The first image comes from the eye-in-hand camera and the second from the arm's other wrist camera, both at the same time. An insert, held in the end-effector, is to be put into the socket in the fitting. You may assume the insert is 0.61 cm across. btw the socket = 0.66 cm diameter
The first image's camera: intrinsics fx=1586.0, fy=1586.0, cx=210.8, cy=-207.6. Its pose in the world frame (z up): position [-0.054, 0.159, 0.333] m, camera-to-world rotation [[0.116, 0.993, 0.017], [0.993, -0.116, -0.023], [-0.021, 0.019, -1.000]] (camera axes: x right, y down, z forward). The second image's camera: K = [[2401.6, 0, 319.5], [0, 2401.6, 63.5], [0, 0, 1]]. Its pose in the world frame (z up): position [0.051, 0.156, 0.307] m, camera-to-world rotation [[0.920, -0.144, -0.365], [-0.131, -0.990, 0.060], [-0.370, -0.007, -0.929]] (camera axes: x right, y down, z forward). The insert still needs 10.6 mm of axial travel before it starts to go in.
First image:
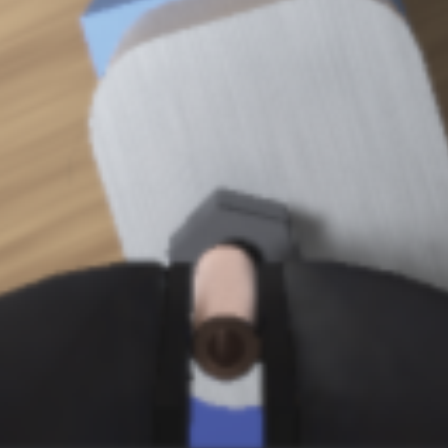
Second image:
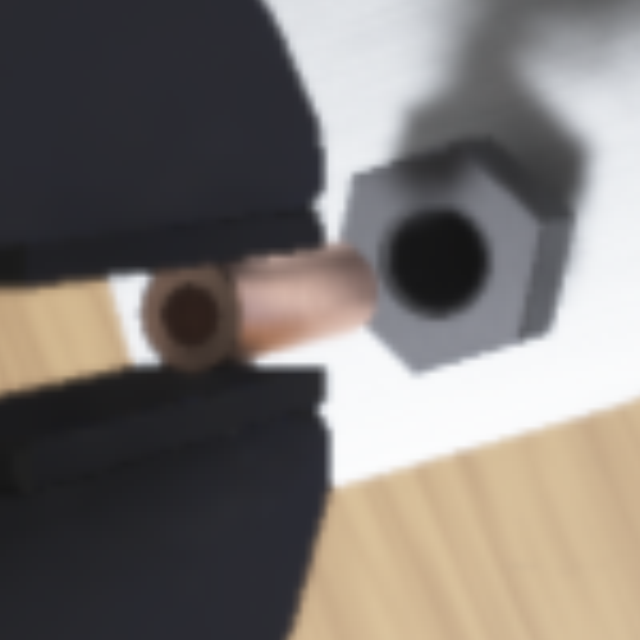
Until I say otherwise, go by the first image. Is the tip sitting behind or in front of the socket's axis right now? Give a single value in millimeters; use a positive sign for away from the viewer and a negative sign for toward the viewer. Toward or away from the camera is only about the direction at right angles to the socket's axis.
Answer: -3.0
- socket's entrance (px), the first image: (237, 272)
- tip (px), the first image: (225, 276)
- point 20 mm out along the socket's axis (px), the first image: (236, 340)
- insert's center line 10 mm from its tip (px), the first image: (225, 310)
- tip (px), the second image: (329, 290)
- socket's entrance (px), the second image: (434, 258)
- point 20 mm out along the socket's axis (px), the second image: (317, 283)
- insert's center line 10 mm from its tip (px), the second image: (263, 302)
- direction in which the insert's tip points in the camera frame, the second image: [0.37, 0.02, 0.93]
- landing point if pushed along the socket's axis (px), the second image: (390, 276)
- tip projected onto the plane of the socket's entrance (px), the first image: (226, 244)
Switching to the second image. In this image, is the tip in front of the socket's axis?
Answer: no
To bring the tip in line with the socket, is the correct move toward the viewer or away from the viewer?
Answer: toward
